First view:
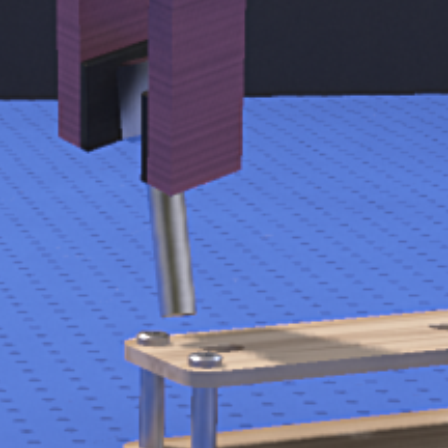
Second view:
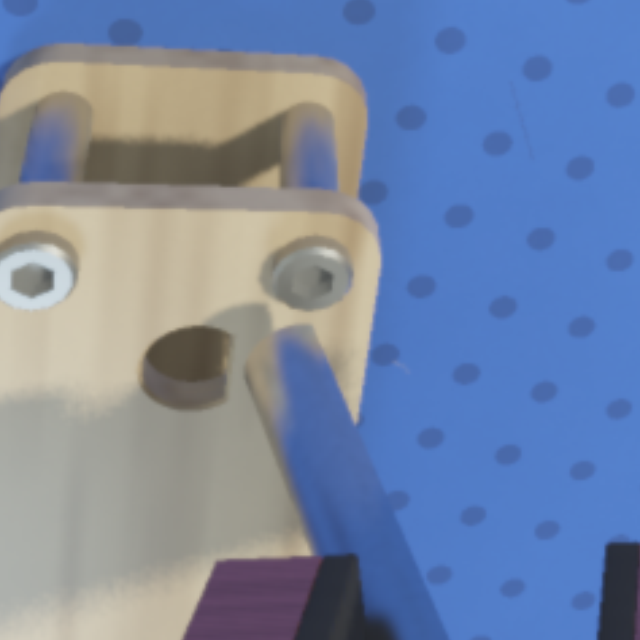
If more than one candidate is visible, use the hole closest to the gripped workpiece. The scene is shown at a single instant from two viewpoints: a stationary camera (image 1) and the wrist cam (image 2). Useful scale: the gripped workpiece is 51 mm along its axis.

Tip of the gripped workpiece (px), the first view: (178, 316)
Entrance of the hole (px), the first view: (220, 347)
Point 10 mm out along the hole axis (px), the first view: (221, 297)
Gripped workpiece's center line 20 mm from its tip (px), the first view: (168, 215)
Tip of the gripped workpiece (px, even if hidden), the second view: (289, 357)
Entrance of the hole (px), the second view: (195, 368)
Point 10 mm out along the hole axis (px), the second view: (190, 456)
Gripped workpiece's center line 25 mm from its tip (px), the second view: (387, 596)
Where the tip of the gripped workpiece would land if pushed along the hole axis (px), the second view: (288, 314)
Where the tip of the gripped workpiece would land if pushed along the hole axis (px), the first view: (178, 342)

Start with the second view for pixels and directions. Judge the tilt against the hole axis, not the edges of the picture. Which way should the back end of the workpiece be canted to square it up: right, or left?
It should be canted left.

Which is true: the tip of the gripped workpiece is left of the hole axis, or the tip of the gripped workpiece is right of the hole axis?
Right

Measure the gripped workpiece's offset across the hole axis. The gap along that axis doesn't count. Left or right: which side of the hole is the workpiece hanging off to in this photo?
right

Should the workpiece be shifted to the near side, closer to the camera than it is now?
No

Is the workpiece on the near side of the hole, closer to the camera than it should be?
Yes

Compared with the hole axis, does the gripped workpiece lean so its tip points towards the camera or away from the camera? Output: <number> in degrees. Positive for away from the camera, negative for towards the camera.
-1

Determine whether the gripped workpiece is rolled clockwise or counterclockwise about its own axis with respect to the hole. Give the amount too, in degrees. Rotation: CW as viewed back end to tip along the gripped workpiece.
Counterclockwise, 14 degrees

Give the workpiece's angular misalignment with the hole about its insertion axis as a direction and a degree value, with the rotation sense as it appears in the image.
anticlockwise 14 deg

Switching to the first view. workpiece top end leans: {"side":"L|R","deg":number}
{"side":"L","deg":7}

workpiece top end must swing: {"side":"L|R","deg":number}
{"side":"R","deg":7}
